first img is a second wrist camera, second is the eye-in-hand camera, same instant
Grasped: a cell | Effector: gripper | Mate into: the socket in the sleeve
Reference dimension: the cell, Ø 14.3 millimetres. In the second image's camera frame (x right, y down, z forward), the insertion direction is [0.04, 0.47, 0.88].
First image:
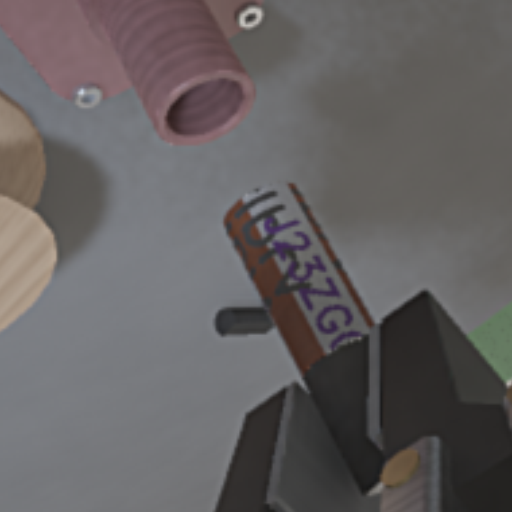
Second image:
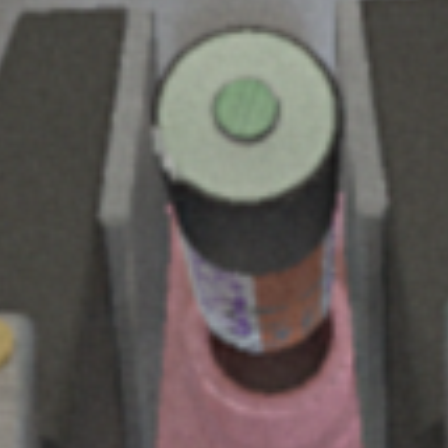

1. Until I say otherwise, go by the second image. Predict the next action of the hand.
It's lined up and straight, so push it straight in.
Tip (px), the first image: (261, 207)
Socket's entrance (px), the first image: (207, 111)
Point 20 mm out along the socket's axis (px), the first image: (255, 199)
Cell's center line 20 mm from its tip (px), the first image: (314, 305)
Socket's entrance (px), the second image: (270, 326)
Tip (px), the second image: (263, 278)
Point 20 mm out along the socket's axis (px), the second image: (265, 284)
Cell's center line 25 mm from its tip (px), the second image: (256, 209)
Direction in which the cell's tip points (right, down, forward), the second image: [0.03, 0.48, 0.88]
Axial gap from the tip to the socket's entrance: 22 mm
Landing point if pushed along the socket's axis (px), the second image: (269, 325)
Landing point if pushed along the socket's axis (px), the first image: (208, 111)
